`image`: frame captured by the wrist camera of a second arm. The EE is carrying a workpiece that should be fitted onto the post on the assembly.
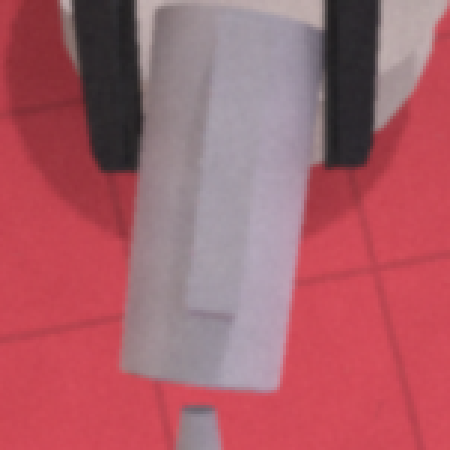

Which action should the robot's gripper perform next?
Tilt the workpiece's back end 7° left and 9° toward the camera, pivoting on its leading end. Shift the workpiece 2 mm toward the camera. Then push it straight on.

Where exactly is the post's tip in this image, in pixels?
(198, 409)

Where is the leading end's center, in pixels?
(199, 380)

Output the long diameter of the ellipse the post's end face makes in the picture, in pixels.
34 px

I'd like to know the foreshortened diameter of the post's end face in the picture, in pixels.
9 px

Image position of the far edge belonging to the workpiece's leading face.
(197, 374)

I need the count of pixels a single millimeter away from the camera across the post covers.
2.8

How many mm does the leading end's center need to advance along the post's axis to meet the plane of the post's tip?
2 mm

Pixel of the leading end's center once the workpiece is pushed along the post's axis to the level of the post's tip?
(199, 404)

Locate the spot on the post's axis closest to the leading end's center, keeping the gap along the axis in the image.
(198, 385)
